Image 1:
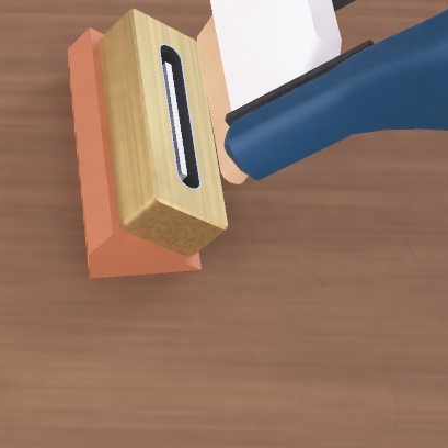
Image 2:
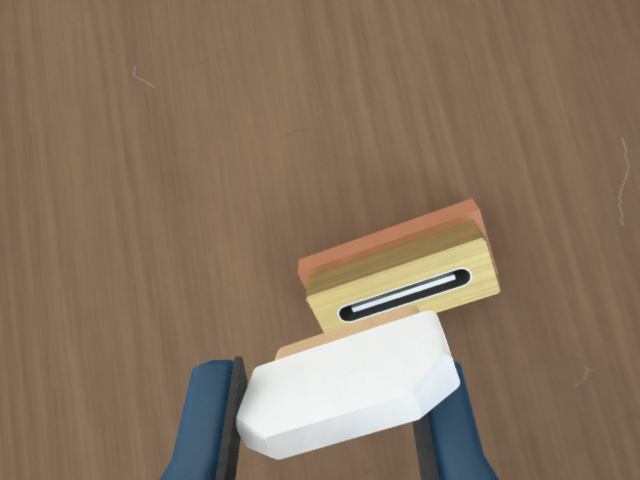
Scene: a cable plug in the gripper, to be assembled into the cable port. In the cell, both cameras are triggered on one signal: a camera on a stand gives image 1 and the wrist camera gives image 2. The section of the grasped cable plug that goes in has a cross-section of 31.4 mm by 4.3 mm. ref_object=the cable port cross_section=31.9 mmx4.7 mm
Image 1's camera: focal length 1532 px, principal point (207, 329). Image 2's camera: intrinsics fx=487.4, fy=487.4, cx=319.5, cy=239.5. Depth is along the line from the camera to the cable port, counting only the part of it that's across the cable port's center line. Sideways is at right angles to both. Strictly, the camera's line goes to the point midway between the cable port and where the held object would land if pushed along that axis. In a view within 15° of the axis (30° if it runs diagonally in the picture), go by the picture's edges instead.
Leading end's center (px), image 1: (219, 107)
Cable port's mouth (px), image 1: (179, 114)
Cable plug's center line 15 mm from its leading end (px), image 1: (266, 44)
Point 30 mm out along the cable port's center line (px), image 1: (298, 9)
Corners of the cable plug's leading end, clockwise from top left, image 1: (194, 34), (217, 40), (245, 185), (221, 180)
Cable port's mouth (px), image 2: (403, 295)
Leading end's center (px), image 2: (347, 334)
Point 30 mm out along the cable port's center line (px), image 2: (426, 393)
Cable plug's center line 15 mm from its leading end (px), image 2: (344, 375)
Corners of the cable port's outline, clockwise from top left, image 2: (337, 308), (466, 266), (471, 282), (344, 323)
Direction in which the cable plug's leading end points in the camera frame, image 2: [0.08, -0.30, 0.95]
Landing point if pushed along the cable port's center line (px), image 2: (344, 293)
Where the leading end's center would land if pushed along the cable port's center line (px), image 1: (160, 158)
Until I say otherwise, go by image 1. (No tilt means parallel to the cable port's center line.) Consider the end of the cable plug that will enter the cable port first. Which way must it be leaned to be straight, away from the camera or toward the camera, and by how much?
Toward the camera, 7.7°
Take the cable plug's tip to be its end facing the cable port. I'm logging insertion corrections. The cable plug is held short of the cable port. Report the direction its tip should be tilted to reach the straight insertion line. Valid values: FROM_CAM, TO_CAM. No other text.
TO_CAM
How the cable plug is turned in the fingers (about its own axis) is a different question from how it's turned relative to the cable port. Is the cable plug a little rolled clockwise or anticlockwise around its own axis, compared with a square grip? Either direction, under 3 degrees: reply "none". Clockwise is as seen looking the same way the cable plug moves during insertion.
Anticlockwise
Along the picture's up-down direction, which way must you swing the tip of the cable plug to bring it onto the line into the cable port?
Upward
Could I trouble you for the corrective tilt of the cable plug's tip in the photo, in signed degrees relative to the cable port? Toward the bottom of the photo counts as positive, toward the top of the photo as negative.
-9.7°
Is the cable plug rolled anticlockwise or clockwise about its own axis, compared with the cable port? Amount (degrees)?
0.6 degrees anticlockwise
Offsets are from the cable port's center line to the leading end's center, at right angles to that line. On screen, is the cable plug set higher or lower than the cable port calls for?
lower
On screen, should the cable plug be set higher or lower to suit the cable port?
higher
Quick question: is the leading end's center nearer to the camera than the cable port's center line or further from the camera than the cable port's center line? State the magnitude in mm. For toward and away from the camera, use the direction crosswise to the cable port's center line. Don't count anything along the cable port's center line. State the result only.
13.3 mm nearer
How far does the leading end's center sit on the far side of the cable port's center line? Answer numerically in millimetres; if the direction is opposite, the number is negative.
-13.3
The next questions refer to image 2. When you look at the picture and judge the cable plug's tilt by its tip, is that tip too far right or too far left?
The tip is too far right.
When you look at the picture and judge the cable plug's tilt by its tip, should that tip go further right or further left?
The tip should go further left.
